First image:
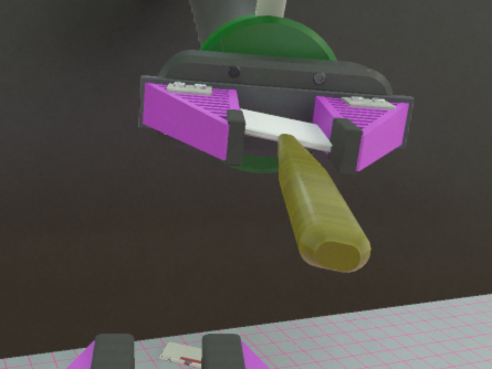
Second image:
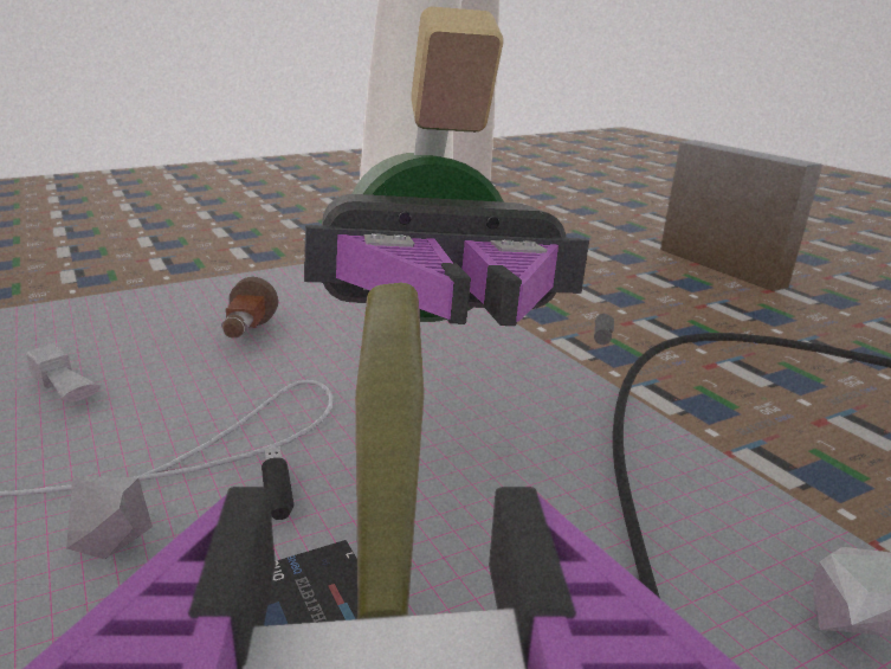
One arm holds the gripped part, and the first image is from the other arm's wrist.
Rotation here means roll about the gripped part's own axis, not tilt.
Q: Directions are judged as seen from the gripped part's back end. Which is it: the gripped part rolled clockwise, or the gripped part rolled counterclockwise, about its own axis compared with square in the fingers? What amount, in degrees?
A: Counterclockwise, 7 degrees
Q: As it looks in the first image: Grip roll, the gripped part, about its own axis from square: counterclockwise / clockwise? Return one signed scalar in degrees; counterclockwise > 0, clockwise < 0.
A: -7
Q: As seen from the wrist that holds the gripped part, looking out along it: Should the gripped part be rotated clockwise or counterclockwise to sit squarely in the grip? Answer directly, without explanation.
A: Clockwise
